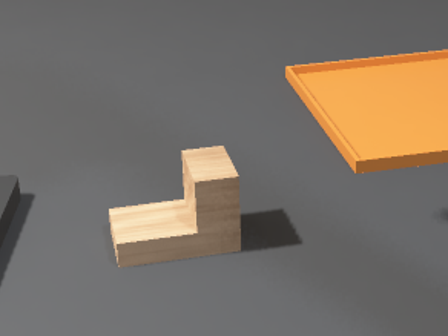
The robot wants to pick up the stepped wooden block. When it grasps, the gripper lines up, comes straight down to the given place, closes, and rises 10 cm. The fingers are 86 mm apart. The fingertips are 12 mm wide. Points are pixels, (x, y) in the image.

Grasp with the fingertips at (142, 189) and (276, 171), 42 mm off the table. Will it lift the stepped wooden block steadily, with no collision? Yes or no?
Yes
